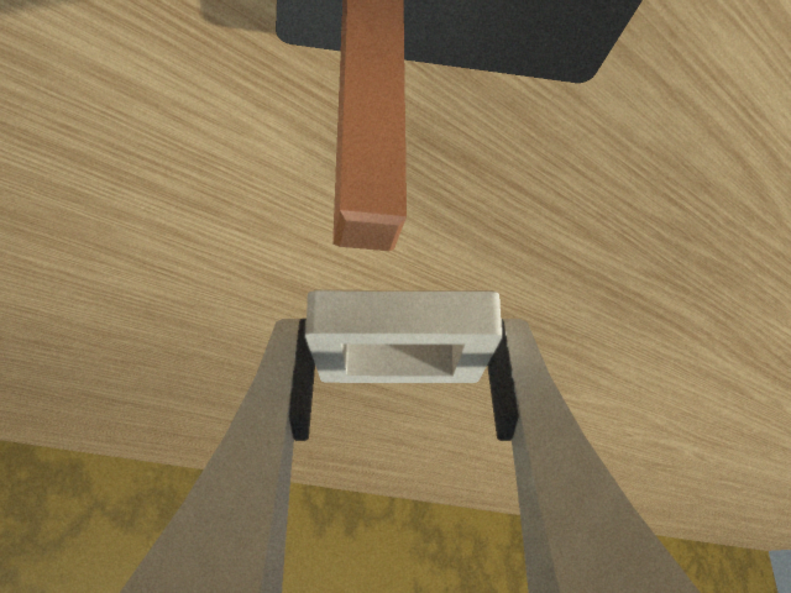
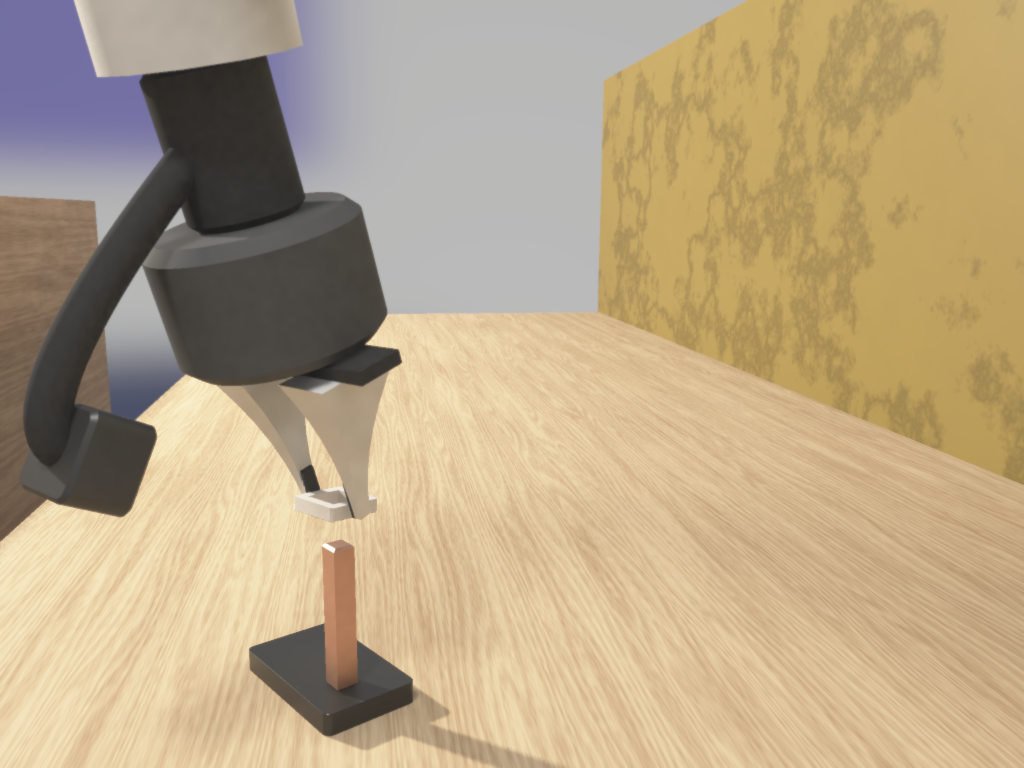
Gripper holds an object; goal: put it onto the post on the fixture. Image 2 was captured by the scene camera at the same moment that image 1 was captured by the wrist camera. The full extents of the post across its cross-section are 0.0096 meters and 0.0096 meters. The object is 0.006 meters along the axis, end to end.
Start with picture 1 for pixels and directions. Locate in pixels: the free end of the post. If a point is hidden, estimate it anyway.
x=368, y=236

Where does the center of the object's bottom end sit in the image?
x=401, y=321

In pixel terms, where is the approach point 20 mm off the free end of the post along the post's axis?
x=366, y=364

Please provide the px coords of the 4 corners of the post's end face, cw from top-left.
x=345, y=220, x=398, y=225, x=389, y=251, x=339, y=246

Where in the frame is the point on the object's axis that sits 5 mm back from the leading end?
x=401, y=355

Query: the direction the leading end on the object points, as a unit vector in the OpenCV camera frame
[0.00, -0.93, 0.37]

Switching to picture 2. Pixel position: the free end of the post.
x=338, y=544

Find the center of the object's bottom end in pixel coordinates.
x=335, y=510

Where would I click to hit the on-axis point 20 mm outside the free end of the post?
x=336, y=497

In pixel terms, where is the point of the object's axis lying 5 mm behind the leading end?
x=335, y=499

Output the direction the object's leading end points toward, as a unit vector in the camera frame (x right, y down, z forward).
[-0.05, 0.99, 0.13]

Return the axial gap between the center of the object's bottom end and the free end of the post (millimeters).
12.3 mm

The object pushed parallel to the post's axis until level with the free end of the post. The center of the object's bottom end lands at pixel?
x=336, y=539

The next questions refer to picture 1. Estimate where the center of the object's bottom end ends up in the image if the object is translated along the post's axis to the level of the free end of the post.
x=400, y=246

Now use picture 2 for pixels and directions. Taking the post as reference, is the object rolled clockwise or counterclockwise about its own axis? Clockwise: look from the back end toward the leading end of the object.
counterclockwise

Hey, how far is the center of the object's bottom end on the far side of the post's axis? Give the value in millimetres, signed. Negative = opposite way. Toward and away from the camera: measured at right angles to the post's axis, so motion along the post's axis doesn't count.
5.7

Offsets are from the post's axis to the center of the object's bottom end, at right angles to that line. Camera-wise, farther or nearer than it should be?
Farther

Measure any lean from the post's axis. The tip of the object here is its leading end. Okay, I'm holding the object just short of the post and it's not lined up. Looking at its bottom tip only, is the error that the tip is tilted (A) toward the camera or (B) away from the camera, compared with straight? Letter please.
A

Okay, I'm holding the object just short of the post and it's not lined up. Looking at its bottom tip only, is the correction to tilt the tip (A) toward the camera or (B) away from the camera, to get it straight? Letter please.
B

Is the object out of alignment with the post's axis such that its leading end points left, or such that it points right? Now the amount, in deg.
left, 3 degrees

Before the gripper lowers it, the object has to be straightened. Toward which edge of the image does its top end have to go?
Left

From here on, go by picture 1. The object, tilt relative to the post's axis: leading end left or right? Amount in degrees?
0 degrees
